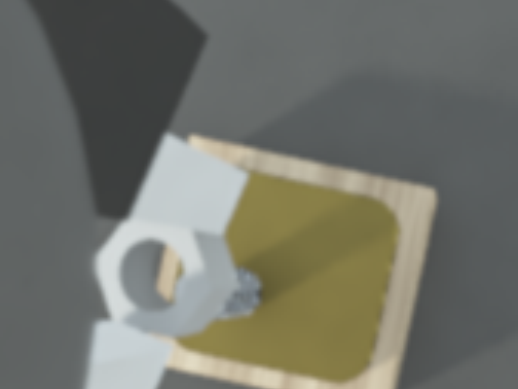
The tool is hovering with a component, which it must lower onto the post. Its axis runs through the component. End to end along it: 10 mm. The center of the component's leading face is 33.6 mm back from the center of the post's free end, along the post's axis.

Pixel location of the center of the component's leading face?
(183, 270)
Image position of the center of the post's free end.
(200, 294)
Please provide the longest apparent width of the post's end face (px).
54 px
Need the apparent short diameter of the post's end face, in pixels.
53 px
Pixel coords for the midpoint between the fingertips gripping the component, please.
(172, 277)
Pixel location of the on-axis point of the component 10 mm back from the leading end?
(152, 275)
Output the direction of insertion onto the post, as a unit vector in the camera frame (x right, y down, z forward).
[0.00, 0.00, 1.00]
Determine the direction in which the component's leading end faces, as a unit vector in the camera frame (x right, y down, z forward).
[0.23, -0.08, 0.97]
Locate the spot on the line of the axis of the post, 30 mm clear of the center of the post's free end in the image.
(153, 297)
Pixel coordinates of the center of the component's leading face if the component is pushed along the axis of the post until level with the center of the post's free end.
(231, 272)
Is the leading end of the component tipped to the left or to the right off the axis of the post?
Right
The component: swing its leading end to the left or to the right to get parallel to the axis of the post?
Left
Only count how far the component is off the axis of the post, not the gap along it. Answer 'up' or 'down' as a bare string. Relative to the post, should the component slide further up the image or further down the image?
down
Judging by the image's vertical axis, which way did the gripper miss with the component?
Up
